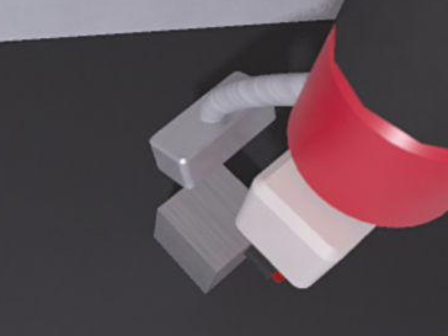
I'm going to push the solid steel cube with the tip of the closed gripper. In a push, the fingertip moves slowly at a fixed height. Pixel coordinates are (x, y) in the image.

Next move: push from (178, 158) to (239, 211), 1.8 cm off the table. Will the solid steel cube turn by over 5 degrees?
Yes.
